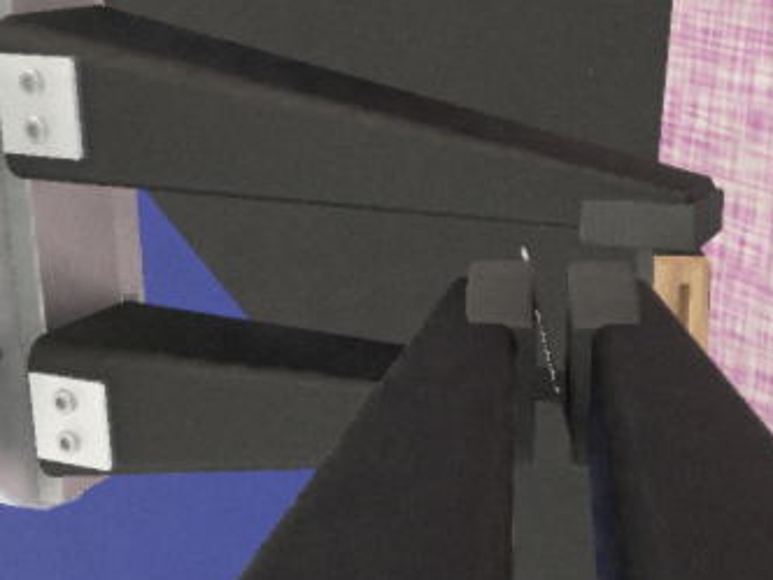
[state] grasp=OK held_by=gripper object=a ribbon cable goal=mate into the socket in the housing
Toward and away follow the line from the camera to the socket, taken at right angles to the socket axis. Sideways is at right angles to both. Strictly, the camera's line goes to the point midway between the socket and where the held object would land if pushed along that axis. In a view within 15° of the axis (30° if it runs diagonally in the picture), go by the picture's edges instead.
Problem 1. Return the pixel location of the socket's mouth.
(682, 344)
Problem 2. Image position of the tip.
(538, 312)
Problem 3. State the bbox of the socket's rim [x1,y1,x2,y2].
[674, 285, 690, 402]
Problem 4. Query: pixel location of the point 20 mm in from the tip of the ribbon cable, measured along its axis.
(546, 340)
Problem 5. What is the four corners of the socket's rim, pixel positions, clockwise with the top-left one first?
(679, 285), (690, 285), (685, 402), (674, 402)
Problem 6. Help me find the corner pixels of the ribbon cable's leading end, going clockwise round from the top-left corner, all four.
(521, 250), (525, 249), (555, 372), (552, 373)
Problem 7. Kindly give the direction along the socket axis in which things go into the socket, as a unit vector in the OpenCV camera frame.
[-0.07, -0.33, 0.94]
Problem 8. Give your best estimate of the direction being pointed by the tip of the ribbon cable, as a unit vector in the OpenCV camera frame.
[-0.04, -0.21, 0.98]
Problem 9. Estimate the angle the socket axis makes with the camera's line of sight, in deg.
20.5
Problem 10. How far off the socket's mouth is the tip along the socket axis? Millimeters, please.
24.6 mm
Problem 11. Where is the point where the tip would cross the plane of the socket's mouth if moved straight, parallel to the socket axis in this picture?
(526, 264)
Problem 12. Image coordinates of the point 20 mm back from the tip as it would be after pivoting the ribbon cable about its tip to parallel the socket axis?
(551, 360)
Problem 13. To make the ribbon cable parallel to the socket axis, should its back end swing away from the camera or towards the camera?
Away
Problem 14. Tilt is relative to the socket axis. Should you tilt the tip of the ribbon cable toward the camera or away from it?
toward
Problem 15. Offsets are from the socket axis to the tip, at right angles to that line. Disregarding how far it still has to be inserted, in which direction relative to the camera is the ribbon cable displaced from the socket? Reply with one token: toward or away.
toward
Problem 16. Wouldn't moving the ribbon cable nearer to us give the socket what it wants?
No
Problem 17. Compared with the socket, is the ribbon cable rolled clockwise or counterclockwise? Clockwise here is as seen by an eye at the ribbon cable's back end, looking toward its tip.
Counterclockwise
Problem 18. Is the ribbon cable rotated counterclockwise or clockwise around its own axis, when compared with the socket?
Counterclockwise
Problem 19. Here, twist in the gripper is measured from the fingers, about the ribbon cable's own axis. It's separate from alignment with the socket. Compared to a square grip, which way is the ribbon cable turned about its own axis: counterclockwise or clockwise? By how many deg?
14.6° counterclockwise
